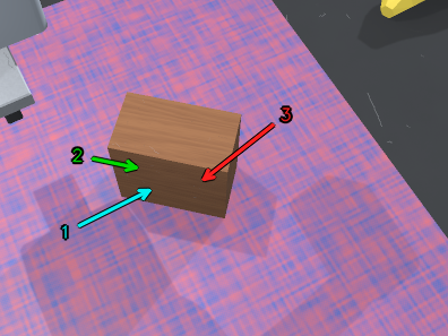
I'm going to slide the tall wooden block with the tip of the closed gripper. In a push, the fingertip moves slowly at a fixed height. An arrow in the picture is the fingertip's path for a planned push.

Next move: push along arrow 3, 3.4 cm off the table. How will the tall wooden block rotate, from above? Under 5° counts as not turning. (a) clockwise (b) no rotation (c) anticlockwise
a

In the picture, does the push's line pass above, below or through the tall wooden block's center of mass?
Below it

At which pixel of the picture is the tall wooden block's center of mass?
[177, 157]

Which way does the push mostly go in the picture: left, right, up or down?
left

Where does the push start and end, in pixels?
From [272, 125] to [204, 179]
